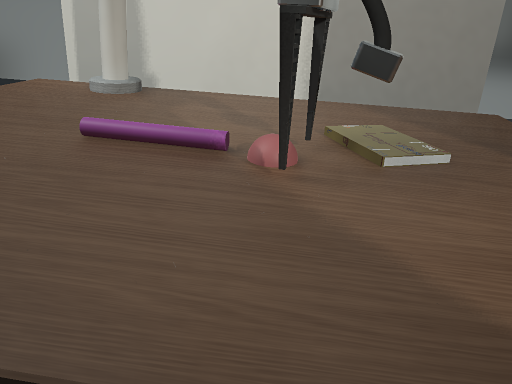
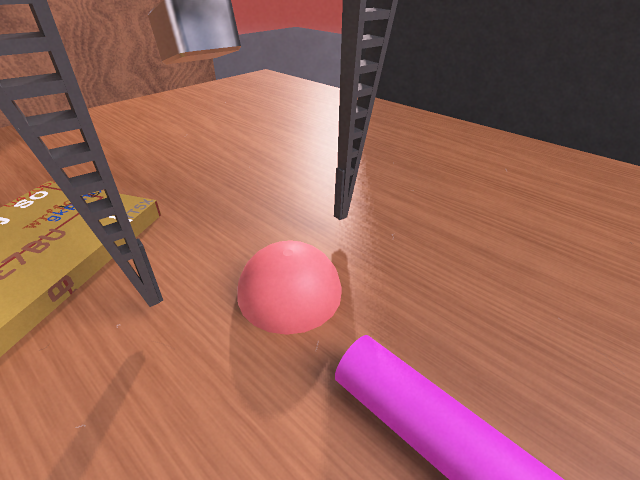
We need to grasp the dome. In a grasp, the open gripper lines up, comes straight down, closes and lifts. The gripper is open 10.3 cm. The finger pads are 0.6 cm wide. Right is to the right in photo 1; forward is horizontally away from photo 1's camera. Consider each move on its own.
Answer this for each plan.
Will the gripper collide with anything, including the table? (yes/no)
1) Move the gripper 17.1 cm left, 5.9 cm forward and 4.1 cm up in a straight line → no
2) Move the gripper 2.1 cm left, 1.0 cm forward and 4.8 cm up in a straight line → no
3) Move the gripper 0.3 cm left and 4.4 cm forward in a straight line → yes
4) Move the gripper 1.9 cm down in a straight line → yes
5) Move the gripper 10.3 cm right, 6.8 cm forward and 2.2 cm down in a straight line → yes
